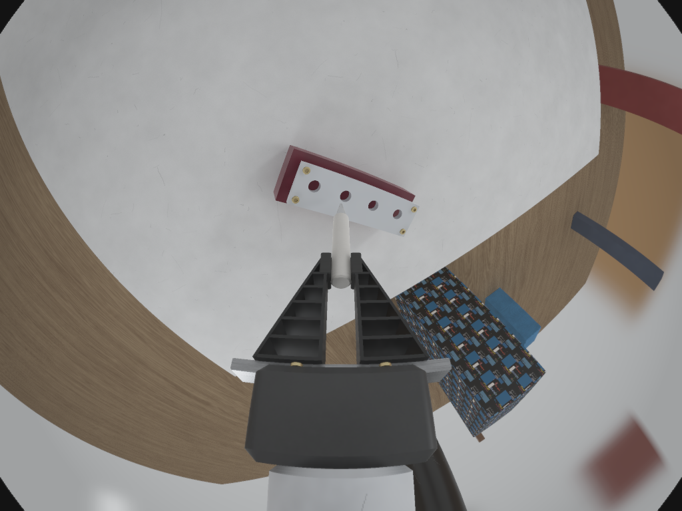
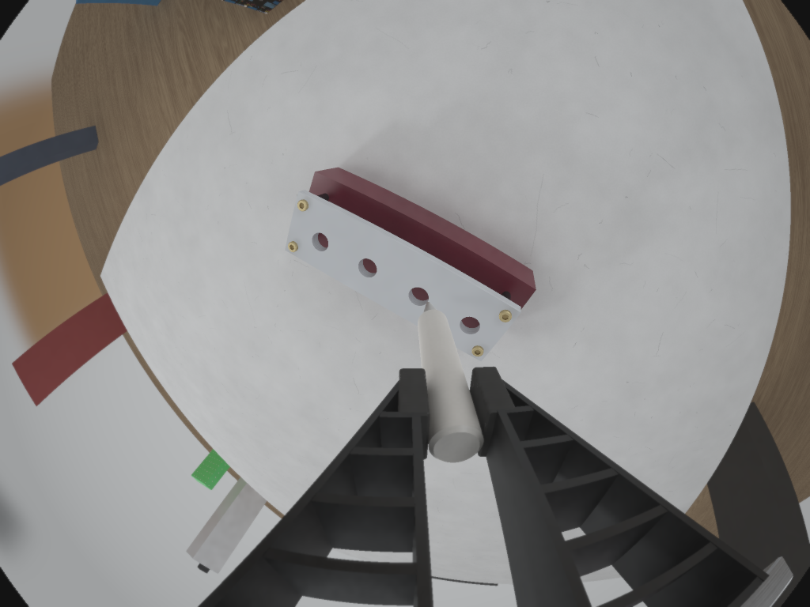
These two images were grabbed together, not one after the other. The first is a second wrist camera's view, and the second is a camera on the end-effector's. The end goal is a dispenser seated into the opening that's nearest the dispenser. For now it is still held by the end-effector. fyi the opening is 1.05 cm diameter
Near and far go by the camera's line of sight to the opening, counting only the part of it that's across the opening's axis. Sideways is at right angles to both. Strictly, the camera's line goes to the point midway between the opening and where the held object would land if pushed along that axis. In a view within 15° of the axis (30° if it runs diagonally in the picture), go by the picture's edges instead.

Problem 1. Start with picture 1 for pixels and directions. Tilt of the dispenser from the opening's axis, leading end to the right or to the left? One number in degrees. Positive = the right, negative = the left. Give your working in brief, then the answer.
Leading end at (341, 204)
50 mm back along its center line: (341, 242)
If it were straight, that would be at (364, 230)
The difference has a component of 21.7 px to the left
At about 1.42 px/mm, that's 21.7 / 1.42 = 15.3 mm
Its rear end leans asin(15.3 / 50) = 18° that way, so its leading end points to the right
=> 18
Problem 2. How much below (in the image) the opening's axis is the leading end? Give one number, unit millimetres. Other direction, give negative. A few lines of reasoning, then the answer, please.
Leading end at (341, 204), opening at (345, 196)
Gap along the axis ≈ 10.0 mm
Pushed straight in, it lands at (337, 200)
Its miss has a component of 3.0 px toward the bottom of the picture
Scale that way ≈ 1.07 px/mm
Offset = 3.0 / 1.07 = 2.8 mm
=> 2.8
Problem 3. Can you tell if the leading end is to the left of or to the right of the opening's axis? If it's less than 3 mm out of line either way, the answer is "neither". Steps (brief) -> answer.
Leading end at (341, 204), opening at (345, 196)
Gap along the axis ≈ 10.0 mm
Pushed straight in, it lands at (337, 200)
Its miss has a component of 8.3 px to the left
Scale that way ≈ 1.1 px/mm
Offset = 8.3 / 1.1 = 7.5 mm
=> Left
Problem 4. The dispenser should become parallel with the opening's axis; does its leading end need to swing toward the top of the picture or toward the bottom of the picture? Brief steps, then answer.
Leading end at (341, 204)
50 mm back along its center line: (341, 242)
If it were straight, that would be at (364, 230)
The difference has a component of 10.8 px toward the bottom of the picture
At about 1.31 px/mm, that's 10.8 / 1.31 = 8.2 mm
Its rear end leans asin(8.2 / 50) = 9° that way, so its leading end points toward the top of the picture
=> Down
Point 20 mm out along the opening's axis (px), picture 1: (353, 204)
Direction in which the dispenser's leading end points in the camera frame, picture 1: [0.00, -0.68, 0.74]
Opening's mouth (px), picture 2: (418, 296)
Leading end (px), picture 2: (428, 303)
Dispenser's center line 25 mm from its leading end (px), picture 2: (433, 326)
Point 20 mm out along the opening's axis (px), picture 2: (406, 317)
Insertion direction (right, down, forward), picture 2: [0.31, -0.47, 0.82]
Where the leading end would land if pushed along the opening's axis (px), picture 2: (433, 294)
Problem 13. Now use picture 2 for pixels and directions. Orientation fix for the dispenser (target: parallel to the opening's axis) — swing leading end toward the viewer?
Yes
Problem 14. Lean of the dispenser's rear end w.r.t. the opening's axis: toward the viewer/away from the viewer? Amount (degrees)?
16 degrees toward
